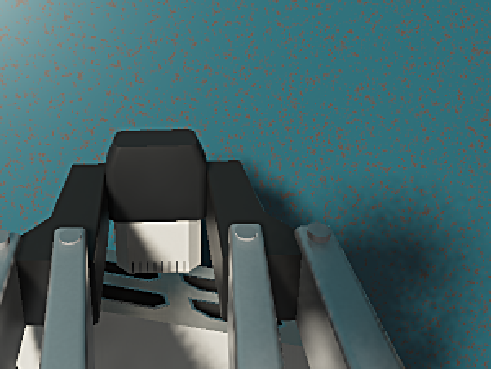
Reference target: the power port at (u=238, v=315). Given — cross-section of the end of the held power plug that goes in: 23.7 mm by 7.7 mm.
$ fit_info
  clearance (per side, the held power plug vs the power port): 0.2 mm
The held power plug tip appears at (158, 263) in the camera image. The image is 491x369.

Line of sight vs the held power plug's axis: 47.8°
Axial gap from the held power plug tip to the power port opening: 5.6 mm
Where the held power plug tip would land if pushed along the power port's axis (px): (154, 282)
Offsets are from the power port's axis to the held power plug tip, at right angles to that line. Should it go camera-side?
Yes.
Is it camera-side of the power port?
No.
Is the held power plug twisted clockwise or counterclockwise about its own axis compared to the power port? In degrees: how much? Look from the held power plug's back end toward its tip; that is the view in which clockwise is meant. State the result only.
Clockwise, 3.3°
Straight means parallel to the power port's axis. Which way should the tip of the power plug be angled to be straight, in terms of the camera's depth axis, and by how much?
Toward the camera, 24.2°
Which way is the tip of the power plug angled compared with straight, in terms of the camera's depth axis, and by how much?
Away from the camera, 24.2°
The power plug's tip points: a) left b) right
b
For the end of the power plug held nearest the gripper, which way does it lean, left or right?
left
